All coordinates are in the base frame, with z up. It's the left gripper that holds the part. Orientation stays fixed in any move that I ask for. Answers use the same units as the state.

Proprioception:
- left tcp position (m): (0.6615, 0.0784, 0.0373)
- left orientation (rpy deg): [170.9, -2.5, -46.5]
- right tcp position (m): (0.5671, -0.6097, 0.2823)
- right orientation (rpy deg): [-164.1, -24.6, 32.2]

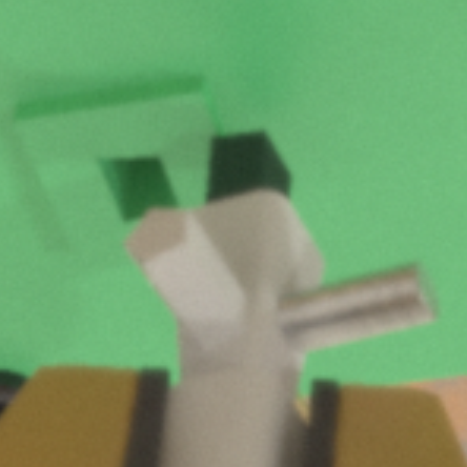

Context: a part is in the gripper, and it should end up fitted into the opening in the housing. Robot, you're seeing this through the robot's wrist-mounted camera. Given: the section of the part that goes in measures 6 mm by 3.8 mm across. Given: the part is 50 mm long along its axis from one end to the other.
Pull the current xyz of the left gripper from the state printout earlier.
(0.6615, 0.0784, 0.0373)

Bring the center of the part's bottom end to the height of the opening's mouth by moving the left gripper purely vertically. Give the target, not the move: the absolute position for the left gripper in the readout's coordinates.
(0.6615, 0.0784, 0.0356)

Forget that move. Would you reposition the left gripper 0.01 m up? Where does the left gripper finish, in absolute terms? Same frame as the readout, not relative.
(0.6615, 0.0784, 0.0473)
